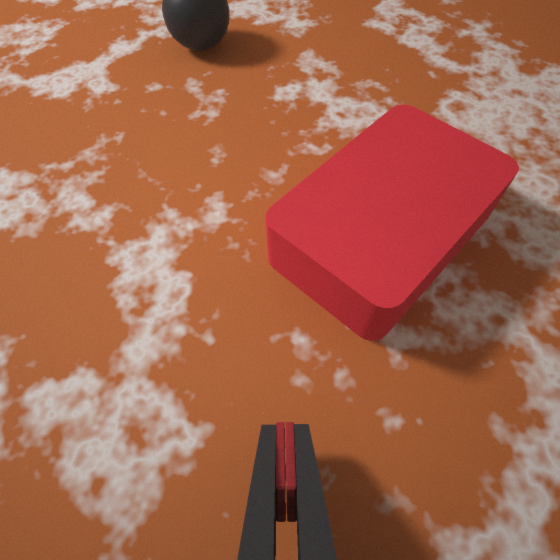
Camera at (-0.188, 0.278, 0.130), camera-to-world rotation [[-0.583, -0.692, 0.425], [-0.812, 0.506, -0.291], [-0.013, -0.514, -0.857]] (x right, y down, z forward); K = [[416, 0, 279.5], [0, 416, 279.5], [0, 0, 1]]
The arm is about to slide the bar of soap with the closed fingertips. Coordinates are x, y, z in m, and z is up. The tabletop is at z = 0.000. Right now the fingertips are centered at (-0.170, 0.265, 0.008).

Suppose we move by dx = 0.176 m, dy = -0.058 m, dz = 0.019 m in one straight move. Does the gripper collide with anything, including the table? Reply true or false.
false

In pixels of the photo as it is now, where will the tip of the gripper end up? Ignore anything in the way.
(162, 23)

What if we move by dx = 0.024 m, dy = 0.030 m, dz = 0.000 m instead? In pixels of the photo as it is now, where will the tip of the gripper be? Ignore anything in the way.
(149, 429)

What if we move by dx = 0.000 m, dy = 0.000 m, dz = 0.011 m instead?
(285, 428)

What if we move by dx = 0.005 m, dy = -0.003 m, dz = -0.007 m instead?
(284, 419)
